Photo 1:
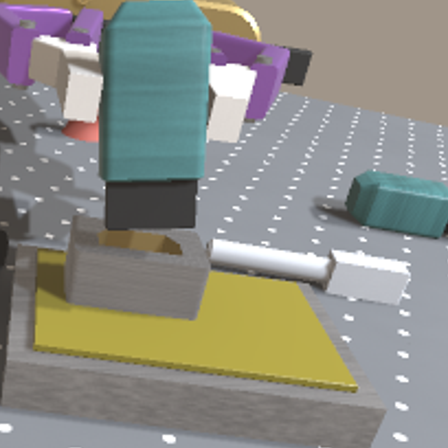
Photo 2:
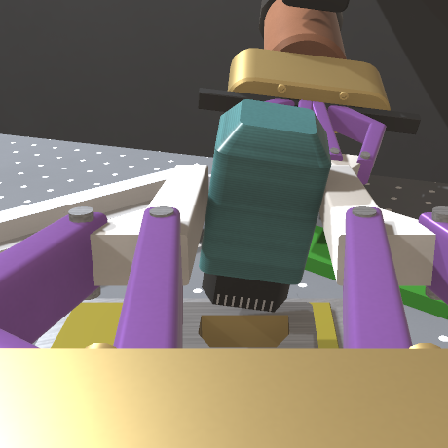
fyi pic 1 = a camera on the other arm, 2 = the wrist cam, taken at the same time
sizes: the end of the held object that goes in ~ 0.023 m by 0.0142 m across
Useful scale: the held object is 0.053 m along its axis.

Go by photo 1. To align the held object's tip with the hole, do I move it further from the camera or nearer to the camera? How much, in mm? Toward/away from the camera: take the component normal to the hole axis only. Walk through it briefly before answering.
Photo 1: bottom at [147, 226], hole at [139, 240]
Photo 2: bottom at [244, 290], hole at [244, 330]
Let g be the gap along the axis, d the offset away from photo 1's camera, and s the offset to the right in photo 1
s ≈ 1.4 mm
In photo 1 it looks 4.0 mm out along the axis: 0.94 g + 0.33 d = 4.0
In photo 2 it looks 10.5 mm out along the axis: 0.84 g - 0.53 d + 0.11 s = 10.5
Solving: g = 7.1 mm, d = -8.2 mm
Answer: further, 8.2 mm

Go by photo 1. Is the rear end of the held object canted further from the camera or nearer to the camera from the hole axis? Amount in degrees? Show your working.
If it were straight, the held object would be seen about 72° from end-on
It's seen about 84° from end-on
Its rear end leans 84 - 72 = 12° further from the camera, so its bottom points nearer to the camera
Answer: further, 12°

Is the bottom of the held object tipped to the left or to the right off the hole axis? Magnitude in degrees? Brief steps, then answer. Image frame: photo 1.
Bottom at [147, 226]
50 mm back along its center line: [154, 16]
If it were straight, that would be at [194, 18]
The difference has a component of 40.7 px to the left
At about 4.18 px/mm, that's 40.7 / 4.18 = 9.7 mm
Its rear end leans asin(9.7 / 50) = 11° that way, so its bottom points to the right
Answer: right, 11°
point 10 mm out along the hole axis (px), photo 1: [147, 205]
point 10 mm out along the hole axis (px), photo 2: [243, 296]
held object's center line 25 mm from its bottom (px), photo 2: [259, 215]
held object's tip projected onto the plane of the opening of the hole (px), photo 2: [244, 313]
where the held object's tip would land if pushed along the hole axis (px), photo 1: [142, 251]

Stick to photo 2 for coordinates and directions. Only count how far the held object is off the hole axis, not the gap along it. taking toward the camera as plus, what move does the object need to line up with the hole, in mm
+8.3 mm

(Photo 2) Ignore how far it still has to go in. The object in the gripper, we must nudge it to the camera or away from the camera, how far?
To the camera, 8.3 mm.
